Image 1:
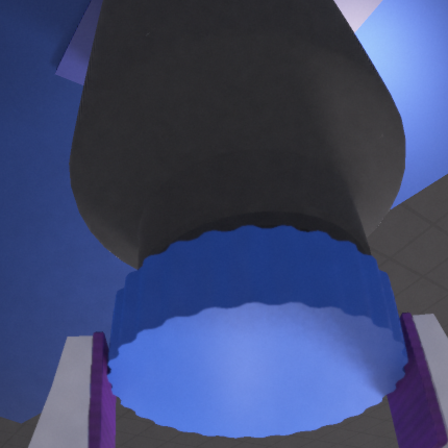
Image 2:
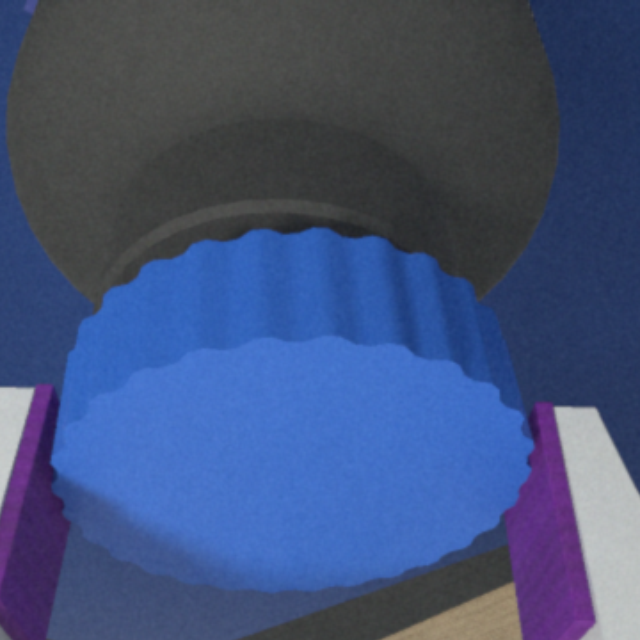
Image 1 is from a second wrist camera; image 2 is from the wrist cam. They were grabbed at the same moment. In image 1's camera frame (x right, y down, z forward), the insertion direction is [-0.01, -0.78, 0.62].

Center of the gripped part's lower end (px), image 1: (254, 320)
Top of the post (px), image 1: (257, 292)
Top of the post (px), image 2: (278, 353)
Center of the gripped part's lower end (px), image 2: (288, 397)
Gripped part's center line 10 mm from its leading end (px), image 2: (292, 479)
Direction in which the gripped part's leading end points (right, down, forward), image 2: [-0.04, -0.81, 0.58]
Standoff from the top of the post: 5.7 mm
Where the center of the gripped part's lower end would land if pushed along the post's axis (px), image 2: (288, 356)
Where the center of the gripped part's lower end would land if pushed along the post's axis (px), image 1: (250, 291)

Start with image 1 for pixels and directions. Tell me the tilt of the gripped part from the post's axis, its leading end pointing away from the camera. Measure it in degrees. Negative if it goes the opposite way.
0

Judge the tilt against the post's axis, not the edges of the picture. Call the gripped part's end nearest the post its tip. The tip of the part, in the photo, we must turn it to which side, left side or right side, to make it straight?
left

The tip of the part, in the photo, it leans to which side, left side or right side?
right

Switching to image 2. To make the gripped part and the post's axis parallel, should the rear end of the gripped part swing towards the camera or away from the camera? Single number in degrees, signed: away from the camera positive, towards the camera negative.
1
